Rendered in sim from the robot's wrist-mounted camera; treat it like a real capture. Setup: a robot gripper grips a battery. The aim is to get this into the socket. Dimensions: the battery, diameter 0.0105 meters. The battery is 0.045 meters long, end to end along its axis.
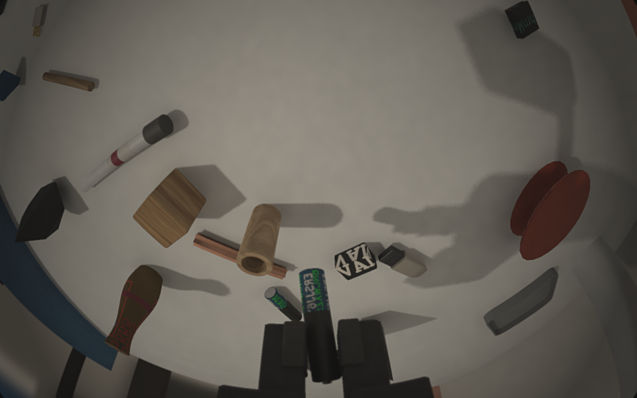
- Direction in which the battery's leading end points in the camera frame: [-0.13, -0.78, 0.61]
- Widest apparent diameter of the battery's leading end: 25 px
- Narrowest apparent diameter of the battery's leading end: 8 px
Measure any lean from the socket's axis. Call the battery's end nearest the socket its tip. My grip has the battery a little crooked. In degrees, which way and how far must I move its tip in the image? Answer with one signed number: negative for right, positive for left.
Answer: -11°
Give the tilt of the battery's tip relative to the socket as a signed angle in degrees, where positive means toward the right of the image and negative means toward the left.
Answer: -11°
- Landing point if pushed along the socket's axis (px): (311, 265)
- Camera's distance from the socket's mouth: 10.3 cm
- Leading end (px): (311, 272)
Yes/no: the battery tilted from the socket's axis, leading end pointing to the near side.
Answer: Yes
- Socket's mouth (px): (253, 265)
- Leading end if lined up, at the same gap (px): (252, 271)
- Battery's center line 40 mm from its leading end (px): (325, 370)
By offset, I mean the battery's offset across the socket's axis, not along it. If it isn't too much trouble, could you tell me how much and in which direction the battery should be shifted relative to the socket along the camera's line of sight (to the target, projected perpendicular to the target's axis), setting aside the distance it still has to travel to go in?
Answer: 5.7 mm away from the camera
